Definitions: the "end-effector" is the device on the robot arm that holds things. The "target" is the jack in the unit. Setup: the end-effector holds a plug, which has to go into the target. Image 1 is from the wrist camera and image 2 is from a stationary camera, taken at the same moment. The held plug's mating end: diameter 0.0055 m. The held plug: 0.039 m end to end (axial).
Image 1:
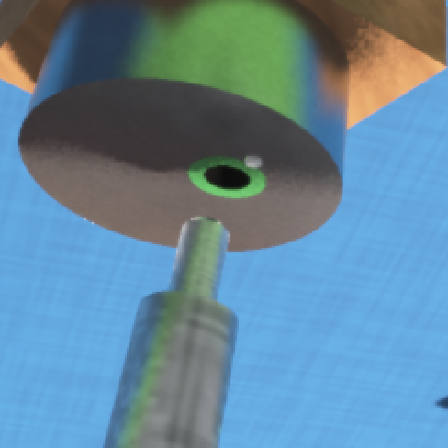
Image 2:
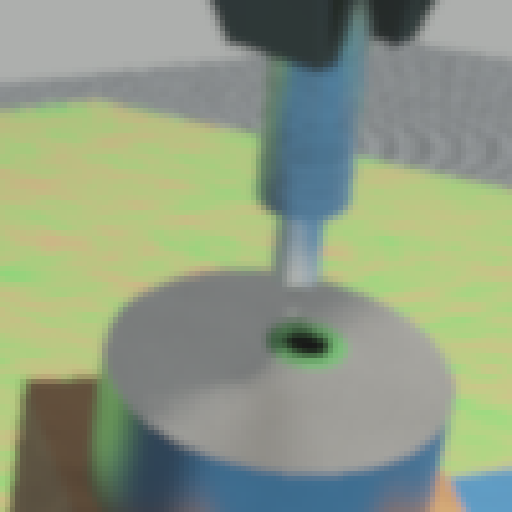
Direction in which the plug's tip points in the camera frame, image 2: [-0.08, 0.79, 0.61]
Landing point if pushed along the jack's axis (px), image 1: (217,166)
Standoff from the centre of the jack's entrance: 8.0 mm
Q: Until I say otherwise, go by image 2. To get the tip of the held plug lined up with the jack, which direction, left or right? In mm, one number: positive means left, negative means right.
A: -2.7
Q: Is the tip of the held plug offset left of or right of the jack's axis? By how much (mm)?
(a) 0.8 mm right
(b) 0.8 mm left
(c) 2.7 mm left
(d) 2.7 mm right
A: c
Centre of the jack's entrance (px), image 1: (227,177)
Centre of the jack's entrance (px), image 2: (306,344)
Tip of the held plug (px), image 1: (206,225)
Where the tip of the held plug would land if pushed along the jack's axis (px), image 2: (283,338)
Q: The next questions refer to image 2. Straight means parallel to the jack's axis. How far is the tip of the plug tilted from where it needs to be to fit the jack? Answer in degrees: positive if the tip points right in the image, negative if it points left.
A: +3°
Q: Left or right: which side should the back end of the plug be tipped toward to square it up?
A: Right
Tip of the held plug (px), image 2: (293,280)
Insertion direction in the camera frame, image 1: [0.13, -0.75, 0.65]
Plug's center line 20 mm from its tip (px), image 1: (170,400)
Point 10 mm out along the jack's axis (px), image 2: (319,271)
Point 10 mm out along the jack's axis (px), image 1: (214,253)
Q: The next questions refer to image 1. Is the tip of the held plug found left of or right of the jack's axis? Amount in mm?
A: Left, 1.4 mm
